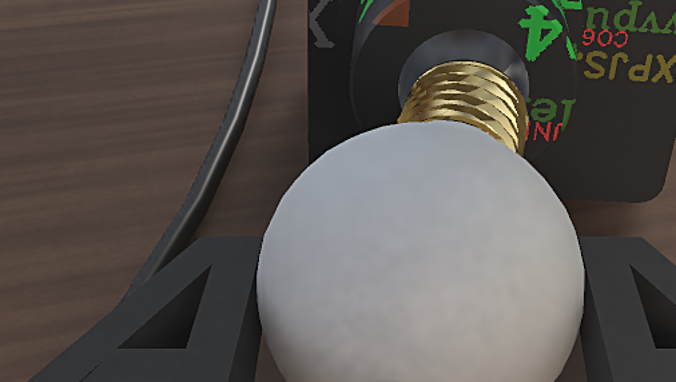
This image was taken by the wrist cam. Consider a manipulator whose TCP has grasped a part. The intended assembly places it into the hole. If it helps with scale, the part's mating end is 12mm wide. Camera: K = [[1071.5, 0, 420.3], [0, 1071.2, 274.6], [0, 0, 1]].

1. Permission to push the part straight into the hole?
No. Tilt the part's rear end 9.4° right, pivoting on its leading end. Then guide it straight in.

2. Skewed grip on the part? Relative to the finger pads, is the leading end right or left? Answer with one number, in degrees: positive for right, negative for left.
9.4

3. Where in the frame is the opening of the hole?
[463, 90]

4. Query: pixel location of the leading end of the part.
[466, 113]

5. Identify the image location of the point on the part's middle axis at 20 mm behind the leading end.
[434, 235]

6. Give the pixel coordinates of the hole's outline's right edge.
[529, 85]

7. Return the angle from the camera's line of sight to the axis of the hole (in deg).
27.7°

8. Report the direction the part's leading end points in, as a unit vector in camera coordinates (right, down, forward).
[0.16, -0.61, 0.78]

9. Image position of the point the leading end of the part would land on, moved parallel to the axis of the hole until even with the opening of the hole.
[465, 92]

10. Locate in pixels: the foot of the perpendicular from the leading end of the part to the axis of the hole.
[464, 111]
